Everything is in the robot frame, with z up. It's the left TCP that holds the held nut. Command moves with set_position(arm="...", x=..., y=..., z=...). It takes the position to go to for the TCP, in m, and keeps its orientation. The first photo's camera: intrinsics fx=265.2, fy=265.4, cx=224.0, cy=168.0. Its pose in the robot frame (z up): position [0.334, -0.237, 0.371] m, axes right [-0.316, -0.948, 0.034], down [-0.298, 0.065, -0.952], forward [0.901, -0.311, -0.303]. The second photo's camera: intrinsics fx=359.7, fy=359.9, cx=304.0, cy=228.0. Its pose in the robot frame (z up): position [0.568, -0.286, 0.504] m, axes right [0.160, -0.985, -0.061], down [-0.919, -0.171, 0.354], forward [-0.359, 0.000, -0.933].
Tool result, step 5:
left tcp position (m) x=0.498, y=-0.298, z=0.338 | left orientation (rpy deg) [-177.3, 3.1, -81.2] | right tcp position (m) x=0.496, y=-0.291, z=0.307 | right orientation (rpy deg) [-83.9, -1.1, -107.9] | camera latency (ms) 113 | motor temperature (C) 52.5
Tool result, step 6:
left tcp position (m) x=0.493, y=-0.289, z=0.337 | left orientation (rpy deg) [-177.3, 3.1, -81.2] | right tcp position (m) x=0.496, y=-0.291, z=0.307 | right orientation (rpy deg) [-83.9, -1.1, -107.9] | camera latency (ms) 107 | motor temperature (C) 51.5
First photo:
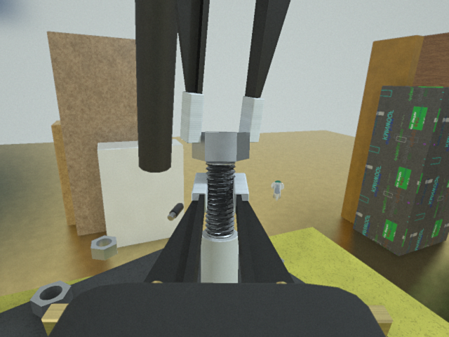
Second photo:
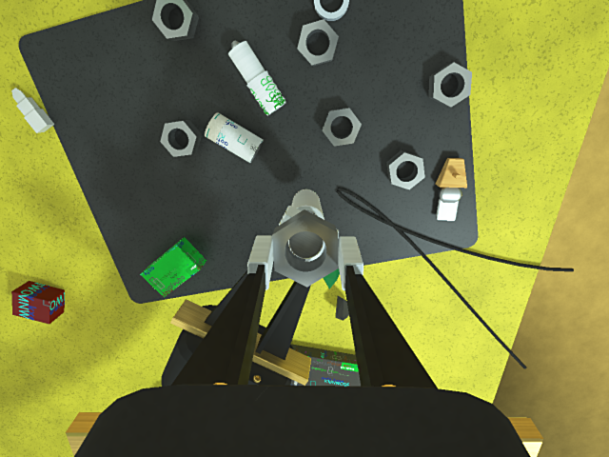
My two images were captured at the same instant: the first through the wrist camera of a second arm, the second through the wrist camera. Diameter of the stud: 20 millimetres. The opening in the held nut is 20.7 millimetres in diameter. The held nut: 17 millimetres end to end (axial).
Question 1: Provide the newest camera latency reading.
107 ms
